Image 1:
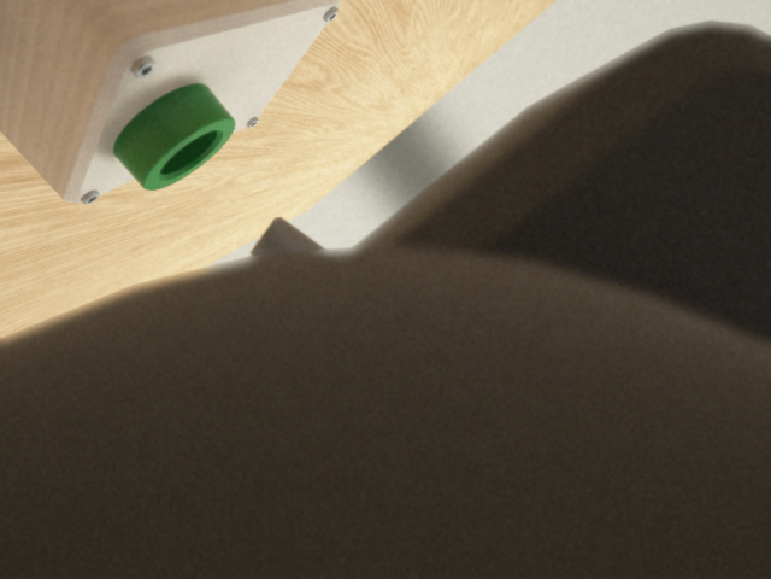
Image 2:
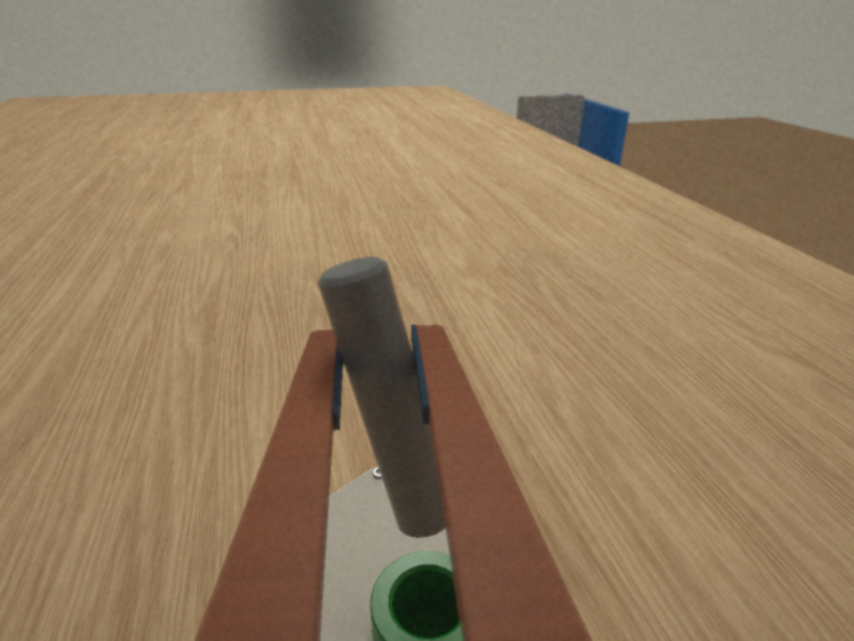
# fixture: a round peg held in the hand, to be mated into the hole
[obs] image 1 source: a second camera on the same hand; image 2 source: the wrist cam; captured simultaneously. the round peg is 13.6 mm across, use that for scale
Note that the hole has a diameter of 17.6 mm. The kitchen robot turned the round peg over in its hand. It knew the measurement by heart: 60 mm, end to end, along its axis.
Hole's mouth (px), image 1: (191, 155)
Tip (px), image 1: (262, 234)
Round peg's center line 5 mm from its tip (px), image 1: (278, 245)
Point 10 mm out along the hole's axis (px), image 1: (218, 187)
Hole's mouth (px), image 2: (428, 599)
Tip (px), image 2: (427, 518)
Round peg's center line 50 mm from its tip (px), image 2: (366, 317)
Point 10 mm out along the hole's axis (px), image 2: (428, 573)
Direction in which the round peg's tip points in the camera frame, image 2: [0.24, 0.90, 0.36]
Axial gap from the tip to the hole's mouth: 0.0258 m
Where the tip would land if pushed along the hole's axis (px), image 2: (426, 589)
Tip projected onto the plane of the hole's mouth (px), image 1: (195, 156)
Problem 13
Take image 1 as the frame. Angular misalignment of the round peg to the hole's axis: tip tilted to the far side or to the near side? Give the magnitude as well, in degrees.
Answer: Near side, 6°
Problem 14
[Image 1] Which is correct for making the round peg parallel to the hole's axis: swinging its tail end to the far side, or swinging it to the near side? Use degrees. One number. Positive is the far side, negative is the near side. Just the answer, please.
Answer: -6
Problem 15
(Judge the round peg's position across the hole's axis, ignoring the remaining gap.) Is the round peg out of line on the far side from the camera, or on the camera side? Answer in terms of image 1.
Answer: On the far side from the camera, 2.6 mm.
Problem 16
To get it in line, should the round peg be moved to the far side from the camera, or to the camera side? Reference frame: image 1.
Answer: To the camera side, 2.6 mm.
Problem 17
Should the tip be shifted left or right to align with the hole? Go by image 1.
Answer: Left
